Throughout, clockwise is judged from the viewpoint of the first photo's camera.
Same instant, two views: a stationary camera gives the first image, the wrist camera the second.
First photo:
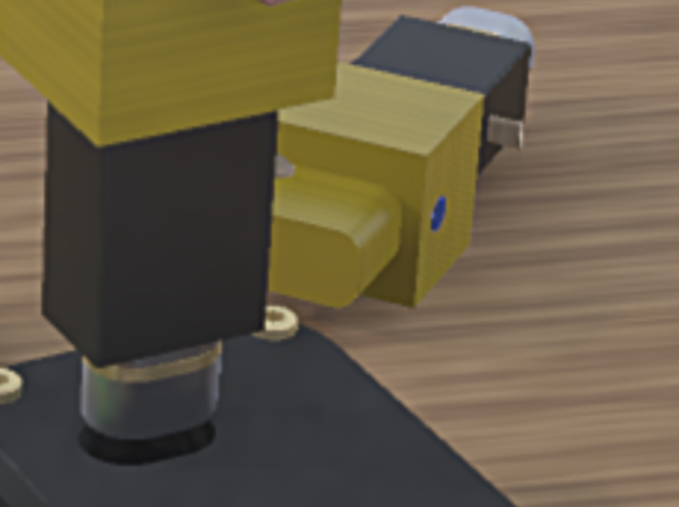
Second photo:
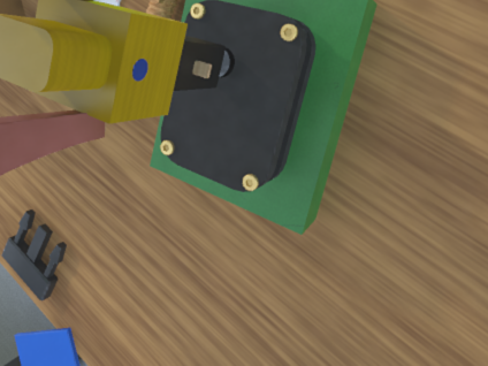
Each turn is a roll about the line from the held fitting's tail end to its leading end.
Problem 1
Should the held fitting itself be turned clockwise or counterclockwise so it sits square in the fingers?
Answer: Counterclockwise

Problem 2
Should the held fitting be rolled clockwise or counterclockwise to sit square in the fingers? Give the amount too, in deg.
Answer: Counterclockwise, 14.3 degrees
